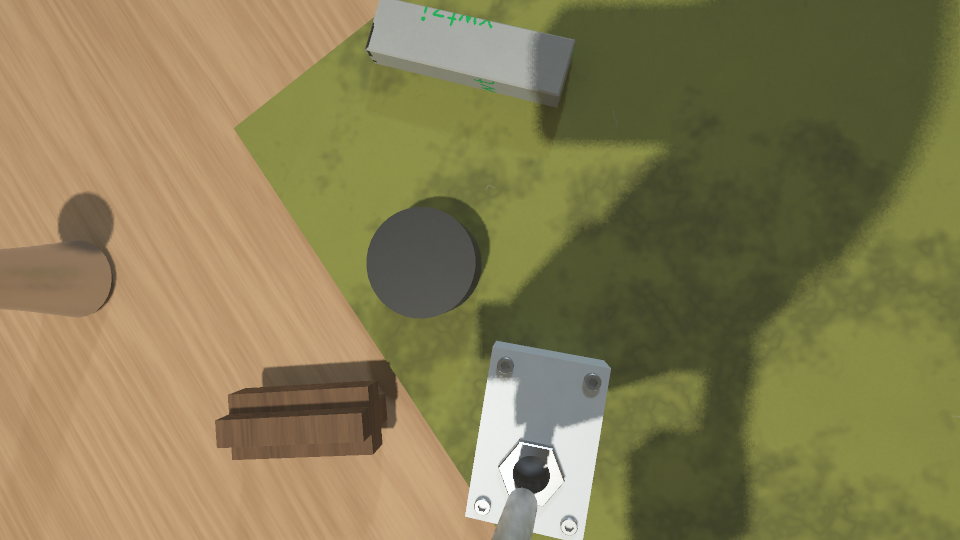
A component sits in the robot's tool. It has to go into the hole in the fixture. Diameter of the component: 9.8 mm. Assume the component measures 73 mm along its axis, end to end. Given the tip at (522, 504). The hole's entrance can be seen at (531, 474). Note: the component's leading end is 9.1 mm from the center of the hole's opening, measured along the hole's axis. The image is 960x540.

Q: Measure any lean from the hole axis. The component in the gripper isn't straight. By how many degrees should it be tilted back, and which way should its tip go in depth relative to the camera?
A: 10°, tip toward the camera
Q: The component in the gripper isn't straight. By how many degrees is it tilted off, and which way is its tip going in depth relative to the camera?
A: 10°, tip away from the camera
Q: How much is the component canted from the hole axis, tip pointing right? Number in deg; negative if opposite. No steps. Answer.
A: +4
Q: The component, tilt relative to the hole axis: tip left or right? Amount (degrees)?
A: 4° right
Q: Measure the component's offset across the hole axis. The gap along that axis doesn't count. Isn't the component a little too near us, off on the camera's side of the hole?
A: No
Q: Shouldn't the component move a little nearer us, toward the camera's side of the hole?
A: Yes
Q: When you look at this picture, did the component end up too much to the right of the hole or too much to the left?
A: left
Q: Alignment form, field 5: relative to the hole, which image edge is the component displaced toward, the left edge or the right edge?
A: Left edge
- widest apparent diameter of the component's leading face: 33 px
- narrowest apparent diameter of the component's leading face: 30 px
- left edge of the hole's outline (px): (512, 473)
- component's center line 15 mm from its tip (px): (517, 521)
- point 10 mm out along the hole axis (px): (531, 488)
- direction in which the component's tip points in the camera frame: [0.19, 0.18, 0.96]
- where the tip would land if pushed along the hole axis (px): (522, 490)
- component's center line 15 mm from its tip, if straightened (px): (521, 531)
